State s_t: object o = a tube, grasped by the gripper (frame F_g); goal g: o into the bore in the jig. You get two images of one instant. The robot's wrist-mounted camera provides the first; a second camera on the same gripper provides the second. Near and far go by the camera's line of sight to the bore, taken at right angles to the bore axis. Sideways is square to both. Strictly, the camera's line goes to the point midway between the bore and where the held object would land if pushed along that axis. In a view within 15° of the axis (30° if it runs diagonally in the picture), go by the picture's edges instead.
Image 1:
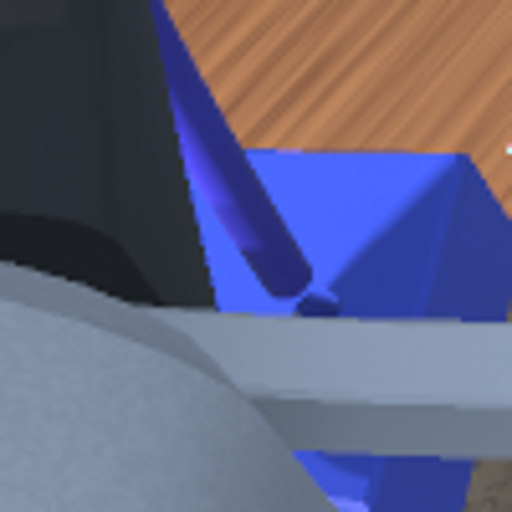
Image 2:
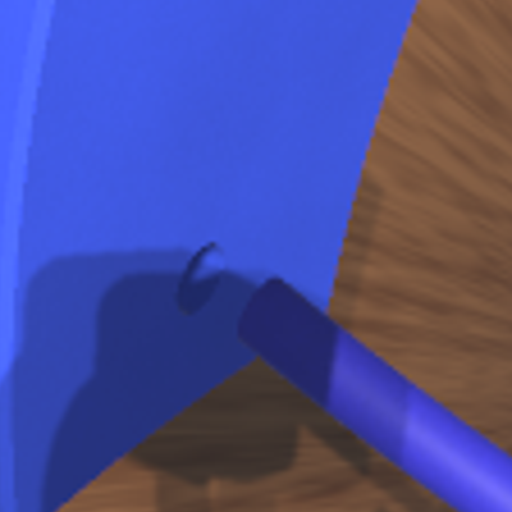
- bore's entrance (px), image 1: [315, 312]
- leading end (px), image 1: [287, 277]
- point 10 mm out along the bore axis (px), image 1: [287, 282]
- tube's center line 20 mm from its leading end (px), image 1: [244, 208]
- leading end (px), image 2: [260, 309]
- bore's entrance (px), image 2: [200, 279]
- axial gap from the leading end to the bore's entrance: 10 mm
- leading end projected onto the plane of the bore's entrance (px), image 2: [205, 275]
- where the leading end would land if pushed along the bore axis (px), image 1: [316, 307]
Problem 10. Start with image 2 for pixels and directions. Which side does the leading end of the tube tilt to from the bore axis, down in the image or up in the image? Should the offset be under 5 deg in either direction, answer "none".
up
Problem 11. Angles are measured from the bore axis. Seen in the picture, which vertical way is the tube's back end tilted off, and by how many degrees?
Down, 6°
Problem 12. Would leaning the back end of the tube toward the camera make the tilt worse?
No
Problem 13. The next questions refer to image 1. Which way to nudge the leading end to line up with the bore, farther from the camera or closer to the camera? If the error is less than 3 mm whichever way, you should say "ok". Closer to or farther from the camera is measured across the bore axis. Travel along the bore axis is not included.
ok
